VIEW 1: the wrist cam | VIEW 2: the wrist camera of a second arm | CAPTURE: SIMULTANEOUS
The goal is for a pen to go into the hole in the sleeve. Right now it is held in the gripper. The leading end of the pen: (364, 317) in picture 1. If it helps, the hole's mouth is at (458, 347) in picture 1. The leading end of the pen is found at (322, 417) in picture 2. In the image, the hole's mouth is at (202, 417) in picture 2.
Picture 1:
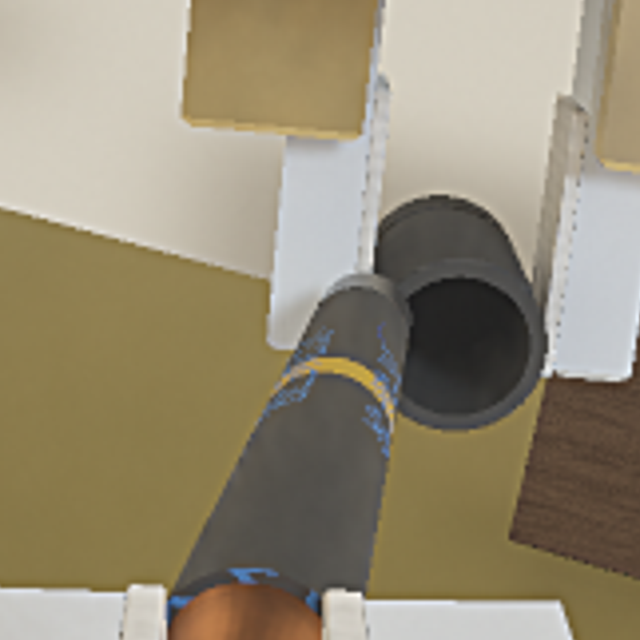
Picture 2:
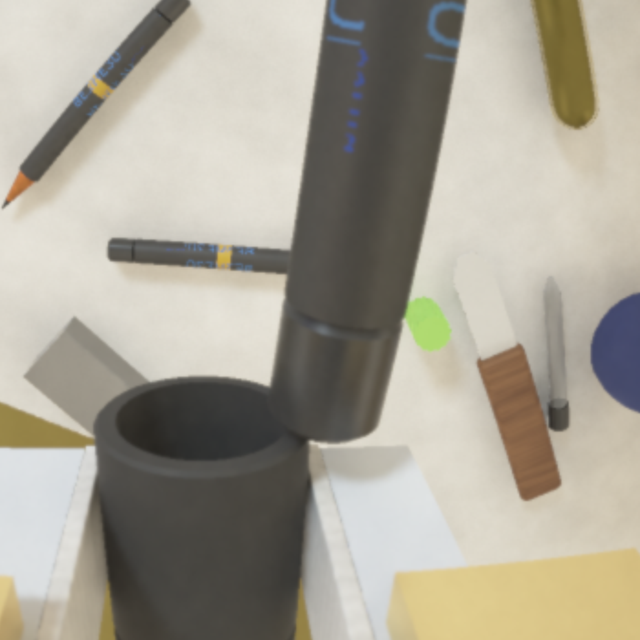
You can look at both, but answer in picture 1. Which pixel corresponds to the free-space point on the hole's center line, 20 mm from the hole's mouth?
(474, 414)
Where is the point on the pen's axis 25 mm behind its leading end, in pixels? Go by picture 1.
(347, 368)
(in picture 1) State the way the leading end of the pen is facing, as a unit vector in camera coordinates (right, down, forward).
[0.08, -0.20, 0.98]
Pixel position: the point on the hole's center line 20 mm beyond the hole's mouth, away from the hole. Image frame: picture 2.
(201, 193)
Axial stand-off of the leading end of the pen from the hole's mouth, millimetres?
1 mm
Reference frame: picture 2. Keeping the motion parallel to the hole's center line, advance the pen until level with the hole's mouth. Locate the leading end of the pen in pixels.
(321, 429)
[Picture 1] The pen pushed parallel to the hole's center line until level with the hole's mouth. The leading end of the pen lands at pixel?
(363, 314)
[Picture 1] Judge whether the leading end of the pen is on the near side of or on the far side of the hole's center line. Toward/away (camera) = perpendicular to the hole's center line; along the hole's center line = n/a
near side
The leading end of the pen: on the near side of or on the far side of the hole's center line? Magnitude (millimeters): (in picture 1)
5 mm to the near side
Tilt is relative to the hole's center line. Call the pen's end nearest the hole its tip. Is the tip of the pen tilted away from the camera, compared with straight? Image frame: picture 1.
Yes
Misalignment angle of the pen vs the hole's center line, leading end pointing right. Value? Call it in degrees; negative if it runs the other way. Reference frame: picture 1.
3
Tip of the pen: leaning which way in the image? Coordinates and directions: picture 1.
Right
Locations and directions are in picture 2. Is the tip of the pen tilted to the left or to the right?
The tip is tilted to the left.
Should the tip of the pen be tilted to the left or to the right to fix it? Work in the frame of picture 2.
The tip should be tilted to the right.
